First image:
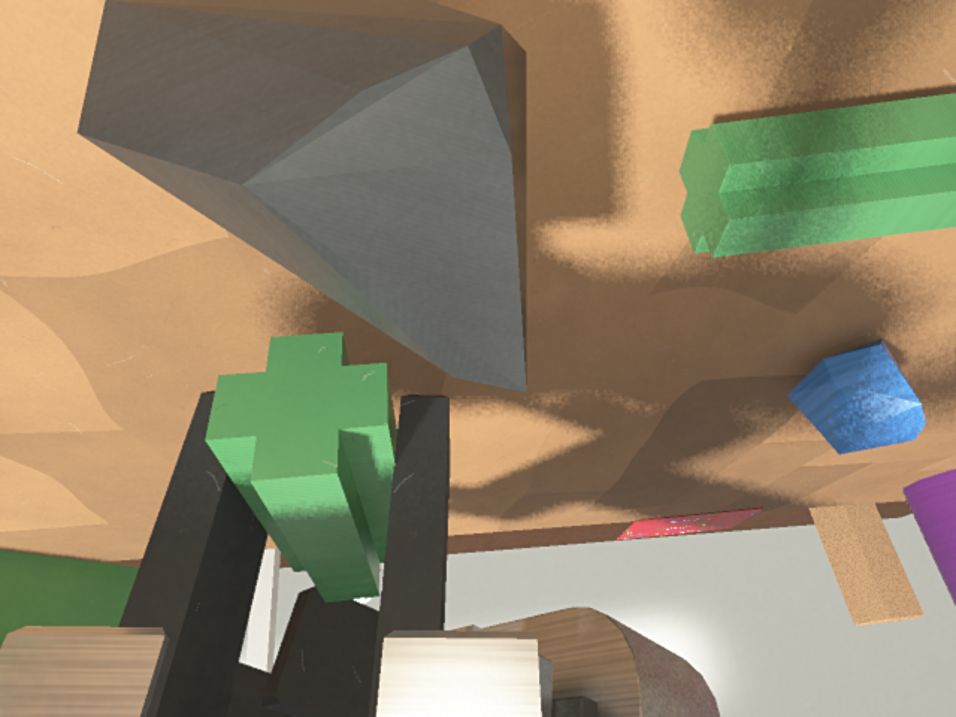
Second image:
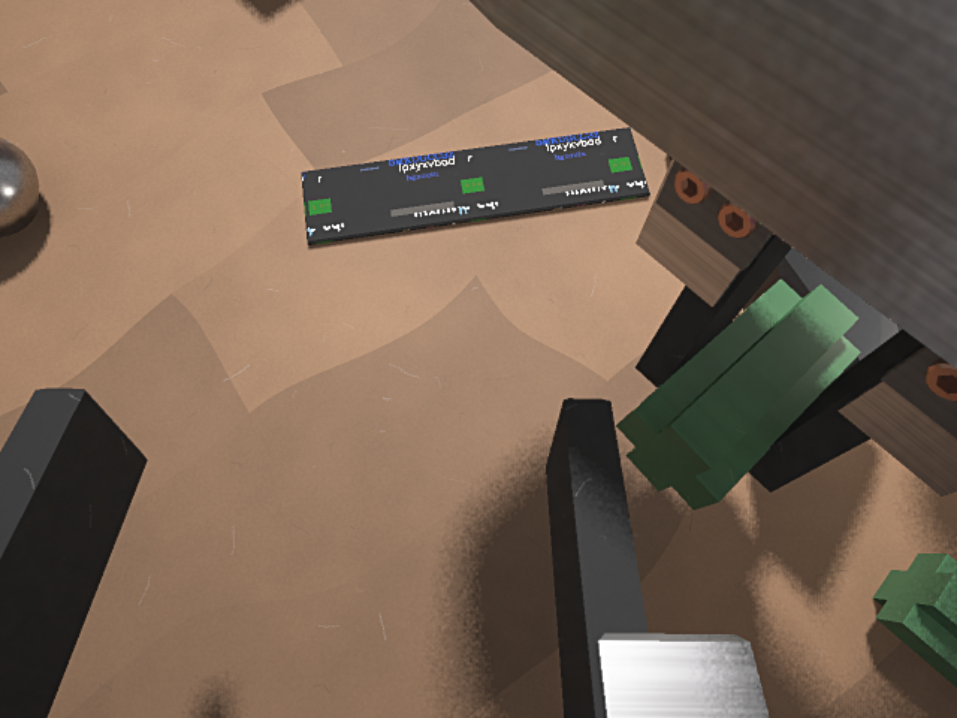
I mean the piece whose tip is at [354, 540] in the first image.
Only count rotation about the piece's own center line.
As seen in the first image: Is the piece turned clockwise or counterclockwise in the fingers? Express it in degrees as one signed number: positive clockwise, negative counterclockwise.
-7
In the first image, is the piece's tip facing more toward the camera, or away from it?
Away
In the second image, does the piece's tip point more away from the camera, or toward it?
Toward
